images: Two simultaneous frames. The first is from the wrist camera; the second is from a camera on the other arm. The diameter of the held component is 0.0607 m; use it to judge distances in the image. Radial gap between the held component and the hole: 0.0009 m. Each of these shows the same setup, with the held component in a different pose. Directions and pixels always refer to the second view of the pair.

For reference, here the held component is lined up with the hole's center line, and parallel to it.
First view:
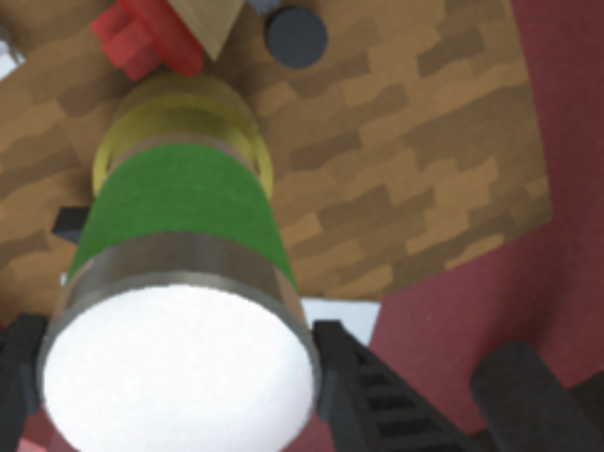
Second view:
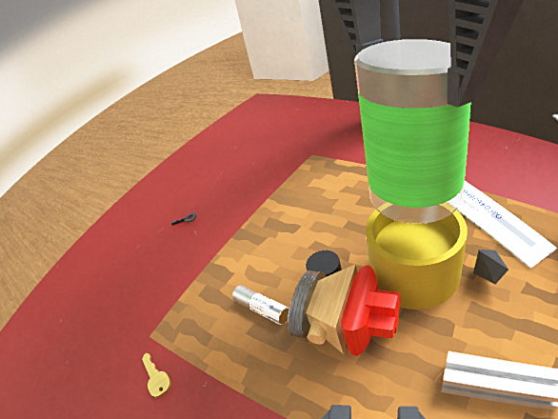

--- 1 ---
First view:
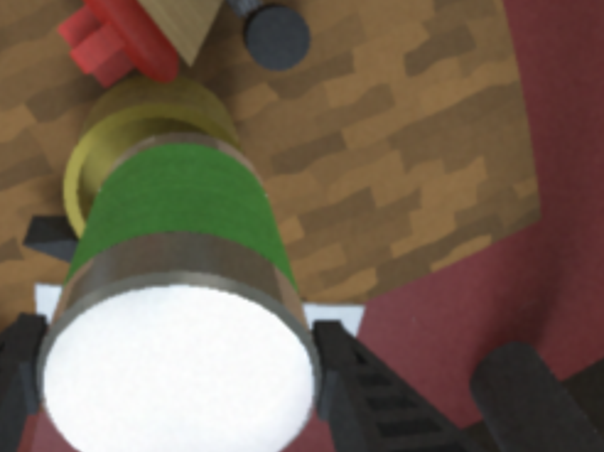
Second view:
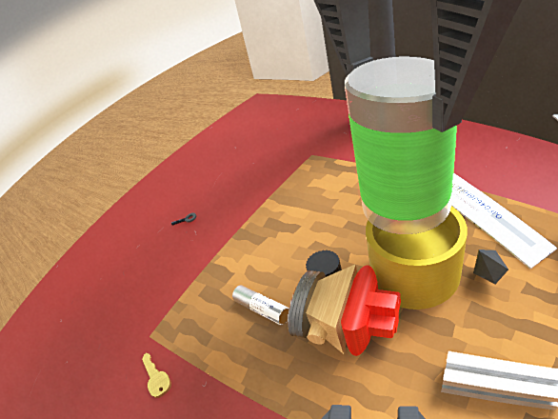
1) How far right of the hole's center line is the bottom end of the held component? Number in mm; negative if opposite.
-6.6
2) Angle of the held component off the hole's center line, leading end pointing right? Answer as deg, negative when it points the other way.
0
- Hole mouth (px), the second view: (416, 227)
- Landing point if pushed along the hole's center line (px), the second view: (407, 222)
